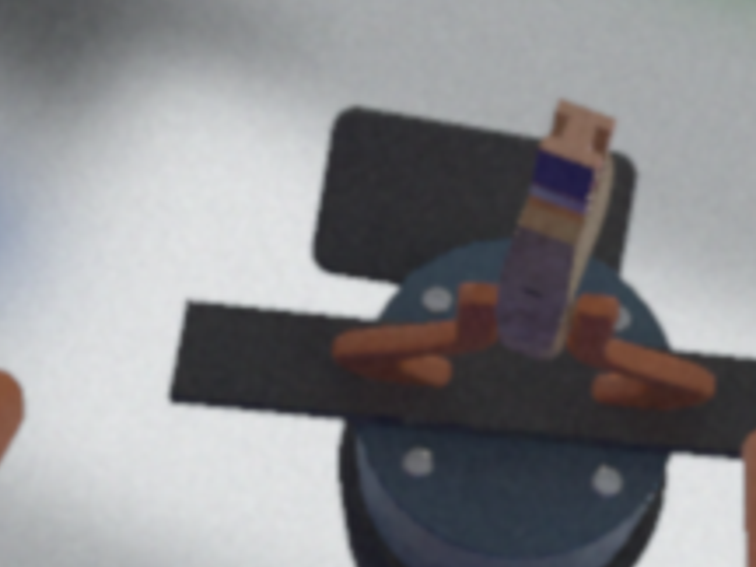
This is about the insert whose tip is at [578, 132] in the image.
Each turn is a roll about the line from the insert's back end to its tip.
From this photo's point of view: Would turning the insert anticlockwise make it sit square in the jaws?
Yes
